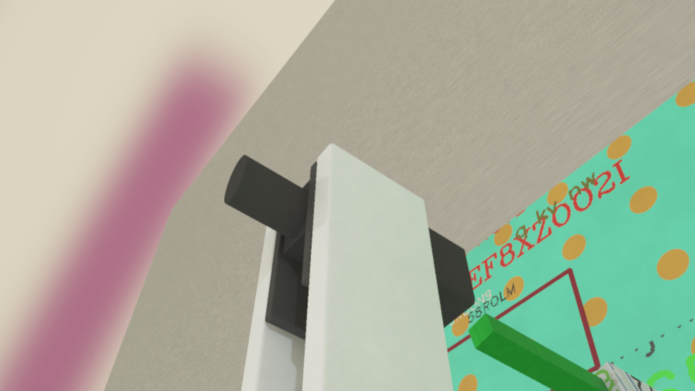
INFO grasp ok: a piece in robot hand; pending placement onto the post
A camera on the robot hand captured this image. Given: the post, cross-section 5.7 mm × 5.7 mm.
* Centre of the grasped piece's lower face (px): (443, 296)
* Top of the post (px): (480, 330)
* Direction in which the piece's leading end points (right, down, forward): [0.80, 0.48, 0.37]
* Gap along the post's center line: 12 mm
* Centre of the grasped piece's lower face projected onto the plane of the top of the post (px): (487, 320)

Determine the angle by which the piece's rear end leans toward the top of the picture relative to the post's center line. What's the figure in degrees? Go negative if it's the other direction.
0.1

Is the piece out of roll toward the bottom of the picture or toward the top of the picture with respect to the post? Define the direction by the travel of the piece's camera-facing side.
Down

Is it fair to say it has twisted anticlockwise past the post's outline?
No

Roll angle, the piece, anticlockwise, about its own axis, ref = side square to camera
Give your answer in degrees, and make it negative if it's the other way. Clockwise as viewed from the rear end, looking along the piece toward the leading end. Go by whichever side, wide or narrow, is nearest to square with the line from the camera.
-35.5

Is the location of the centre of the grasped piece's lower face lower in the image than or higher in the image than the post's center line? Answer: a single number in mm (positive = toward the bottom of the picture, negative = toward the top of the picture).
-3

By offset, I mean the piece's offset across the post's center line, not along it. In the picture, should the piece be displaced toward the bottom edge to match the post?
Yes
